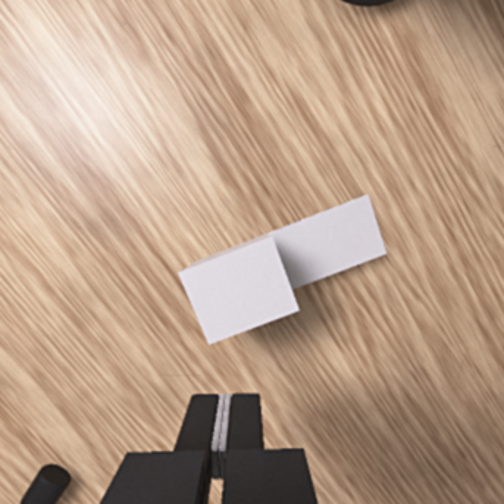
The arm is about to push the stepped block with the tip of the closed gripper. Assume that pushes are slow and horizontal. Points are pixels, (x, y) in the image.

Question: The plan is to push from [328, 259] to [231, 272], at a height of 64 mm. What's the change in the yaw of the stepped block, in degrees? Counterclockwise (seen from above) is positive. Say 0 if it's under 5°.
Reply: 11

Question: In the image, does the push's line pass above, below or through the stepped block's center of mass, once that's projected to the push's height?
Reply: Above it

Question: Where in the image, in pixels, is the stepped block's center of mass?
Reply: [257, 274]

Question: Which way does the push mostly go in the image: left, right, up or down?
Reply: left
